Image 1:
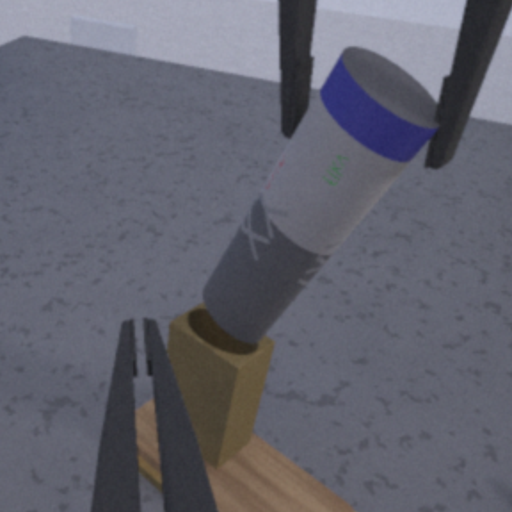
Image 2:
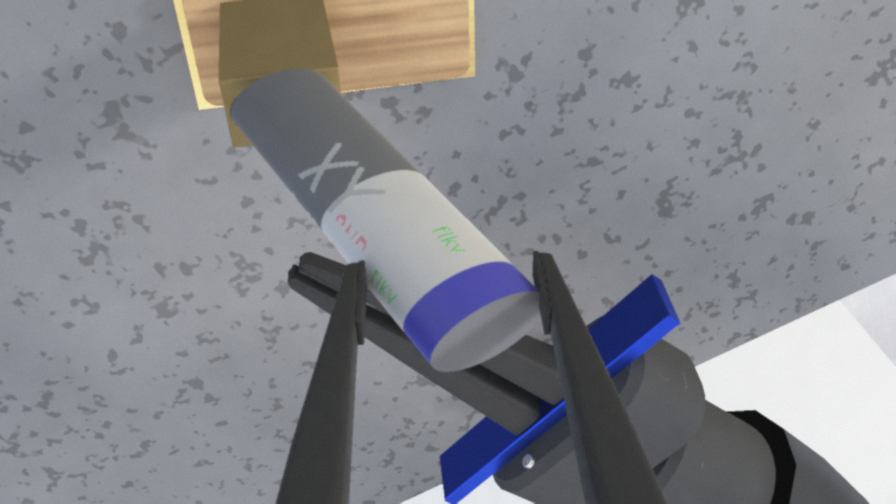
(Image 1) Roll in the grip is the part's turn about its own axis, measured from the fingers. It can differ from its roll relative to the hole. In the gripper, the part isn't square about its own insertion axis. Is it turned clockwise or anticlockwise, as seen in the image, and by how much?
clockwise, 2.2°
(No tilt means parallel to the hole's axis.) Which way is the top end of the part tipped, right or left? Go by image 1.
It's tipped right.
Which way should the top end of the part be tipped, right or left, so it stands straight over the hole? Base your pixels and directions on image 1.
It should be tipped left.
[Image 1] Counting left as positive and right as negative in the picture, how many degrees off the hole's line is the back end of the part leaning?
-14.8°
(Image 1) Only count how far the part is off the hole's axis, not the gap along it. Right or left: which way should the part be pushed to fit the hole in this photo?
It should be pushed to the left.
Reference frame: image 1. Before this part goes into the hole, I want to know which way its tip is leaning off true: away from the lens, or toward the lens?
Away from the lens
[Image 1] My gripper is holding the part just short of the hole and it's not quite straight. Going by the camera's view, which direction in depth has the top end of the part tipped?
Toward the camera
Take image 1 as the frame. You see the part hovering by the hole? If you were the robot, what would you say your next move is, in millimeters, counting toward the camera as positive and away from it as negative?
+5.3 mm
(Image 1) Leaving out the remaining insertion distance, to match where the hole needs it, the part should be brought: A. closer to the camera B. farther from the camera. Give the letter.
A
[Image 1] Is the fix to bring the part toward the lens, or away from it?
Toward the lens, 5.3 mm.
